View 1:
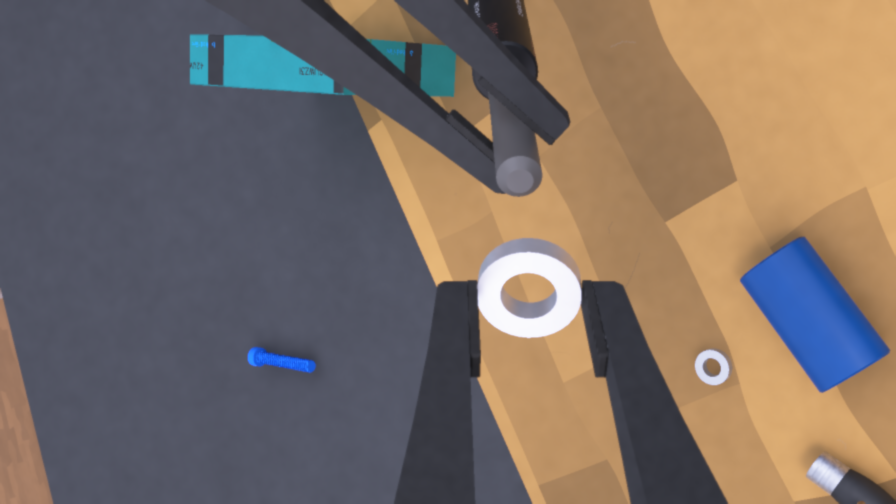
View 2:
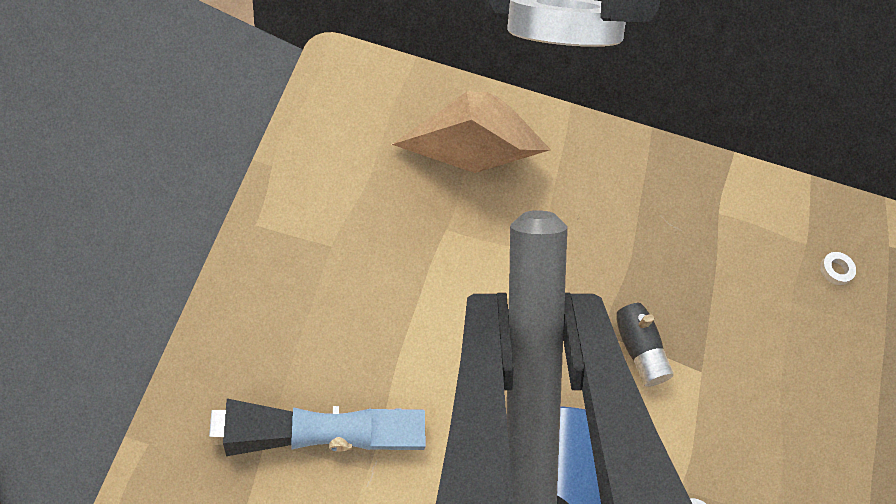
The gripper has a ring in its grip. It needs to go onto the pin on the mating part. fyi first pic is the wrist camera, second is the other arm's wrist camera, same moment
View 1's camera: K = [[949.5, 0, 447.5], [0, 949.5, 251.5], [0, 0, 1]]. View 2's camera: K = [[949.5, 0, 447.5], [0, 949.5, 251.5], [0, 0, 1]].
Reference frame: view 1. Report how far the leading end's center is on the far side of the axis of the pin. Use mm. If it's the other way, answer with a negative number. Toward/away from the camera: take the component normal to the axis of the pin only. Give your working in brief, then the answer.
View 1: leading end at (529, 279), pin at (519, 181)
View 2: leading end at (564, 36), pin at (539, 214)
Let g be the gap along the axis, d the offset away from view 1's camera, and s the offset to the right in view 1
s ≈ -0.6 mm
In view 1 it looks 15.7 mm out along the axis: 0.49 g + 0.87 d = 15.7
In view 2 it looks 25.1 mm out along the axis: 0.97 g + 0.21 d + 0.16 s = 25.1
Solving: g = 25.1 mm, d = 3.9 mm
So: 3.9
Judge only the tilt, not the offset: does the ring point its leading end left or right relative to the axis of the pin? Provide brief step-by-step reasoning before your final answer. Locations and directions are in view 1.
Leading end at (529, 279)
10 mm back along its center line: (527, 318)
If it were straight, that would be at (534, 317)
The difference has a component of 7.2 px left
At about 6.67 px/mm, that's 7.2 / 6.67 = 1.1 mm
Its back end leans asin(1.1 / 10) = 6° that way, so its leading end points right
So: Right
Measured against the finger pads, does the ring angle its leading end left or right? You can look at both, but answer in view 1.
Right
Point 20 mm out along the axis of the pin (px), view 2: (543, 76)
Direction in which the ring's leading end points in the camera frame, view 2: [-0.07, 0.93, 0.37]
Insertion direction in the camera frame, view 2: [0.00, 0.95, 0.30]
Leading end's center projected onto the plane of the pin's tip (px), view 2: (558, 210)
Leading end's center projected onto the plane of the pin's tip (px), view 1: (519, 200)
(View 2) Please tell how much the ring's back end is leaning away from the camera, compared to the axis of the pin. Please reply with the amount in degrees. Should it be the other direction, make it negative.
-4
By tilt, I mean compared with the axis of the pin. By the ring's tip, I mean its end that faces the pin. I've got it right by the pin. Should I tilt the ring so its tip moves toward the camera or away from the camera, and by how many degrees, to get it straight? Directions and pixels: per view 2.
Tip toward the camera, 4°
